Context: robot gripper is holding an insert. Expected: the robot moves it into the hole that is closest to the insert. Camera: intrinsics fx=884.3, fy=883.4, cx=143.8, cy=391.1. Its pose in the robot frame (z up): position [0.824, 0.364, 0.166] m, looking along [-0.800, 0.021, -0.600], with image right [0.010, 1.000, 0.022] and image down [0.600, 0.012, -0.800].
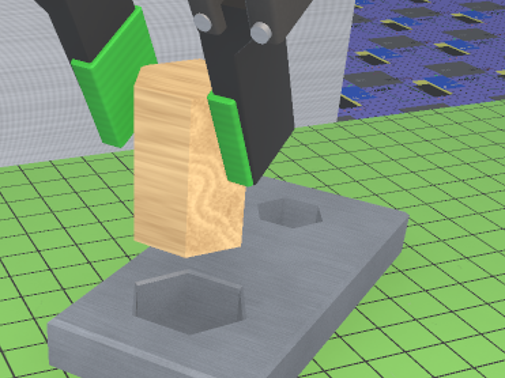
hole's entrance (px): (189, 300)
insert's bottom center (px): (189, 229)
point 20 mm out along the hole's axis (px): (192, 244)
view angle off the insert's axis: 64.1 degrees
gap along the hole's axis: 21.0 mm
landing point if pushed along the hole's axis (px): (186, 287)
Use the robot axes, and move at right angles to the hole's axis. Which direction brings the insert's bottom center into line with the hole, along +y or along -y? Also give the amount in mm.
+y, 0.6 mm
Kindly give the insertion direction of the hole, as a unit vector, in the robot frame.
[0.00, 0.00, -1.00]
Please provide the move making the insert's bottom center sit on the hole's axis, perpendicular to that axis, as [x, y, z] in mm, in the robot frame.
[8.3, 0.6, 0.0]
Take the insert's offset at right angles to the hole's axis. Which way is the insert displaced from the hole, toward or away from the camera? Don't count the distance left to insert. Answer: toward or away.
away
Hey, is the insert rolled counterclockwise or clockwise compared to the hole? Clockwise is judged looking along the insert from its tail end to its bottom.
clockwise
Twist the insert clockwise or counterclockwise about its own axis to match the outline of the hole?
counterclockwise
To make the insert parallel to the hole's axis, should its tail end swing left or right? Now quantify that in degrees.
right, 0.9 degrees
